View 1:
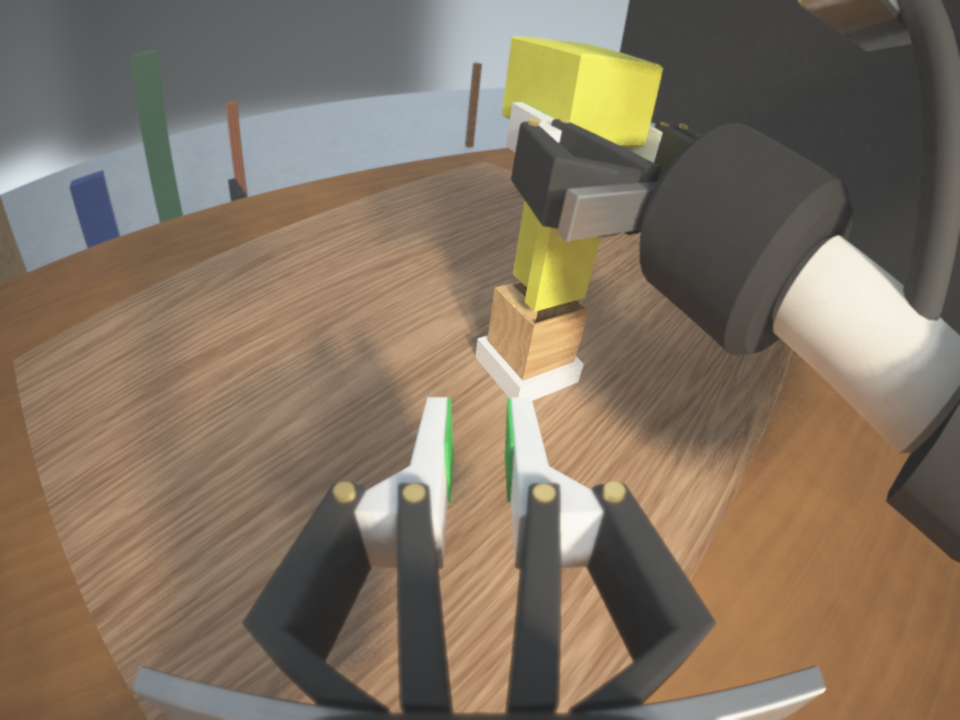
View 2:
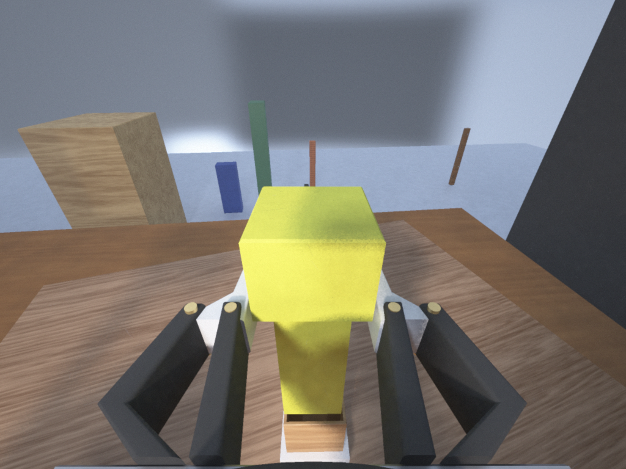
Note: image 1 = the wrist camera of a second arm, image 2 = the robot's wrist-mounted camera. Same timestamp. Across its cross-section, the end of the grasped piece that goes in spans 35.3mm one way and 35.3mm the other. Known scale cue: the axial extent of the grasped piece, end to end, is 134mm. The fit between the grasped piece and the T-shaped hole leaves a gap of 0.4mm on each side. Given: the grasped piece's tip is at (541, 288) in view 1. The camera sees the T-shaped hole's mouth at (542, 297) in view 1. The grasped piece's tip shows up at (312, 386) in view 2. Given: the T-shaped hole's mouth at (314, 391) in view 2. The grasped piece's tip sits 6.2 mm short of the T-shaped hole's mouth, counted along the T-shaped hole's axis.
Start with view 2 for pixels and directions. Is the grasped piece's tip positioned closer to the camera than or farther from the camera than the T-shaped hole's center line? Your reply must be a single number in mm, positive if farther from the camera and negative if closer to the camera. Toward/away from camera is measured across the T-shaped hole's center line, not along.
1
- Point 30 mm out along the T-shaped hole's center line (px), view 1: (551, 252)
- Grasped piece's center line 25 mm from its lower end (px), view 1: (549, 250)
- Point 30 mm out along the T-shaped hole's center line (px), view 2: (314, 366)
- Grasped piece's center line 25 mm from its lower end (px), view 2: (312, 364)
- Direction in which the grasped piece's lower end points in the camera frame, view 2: [0.00, 0.85, 0.53]
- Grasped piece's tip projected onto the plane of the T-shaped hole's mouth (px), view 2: (312, 391)
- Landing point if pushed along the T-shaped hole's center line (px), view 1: (539, 297)
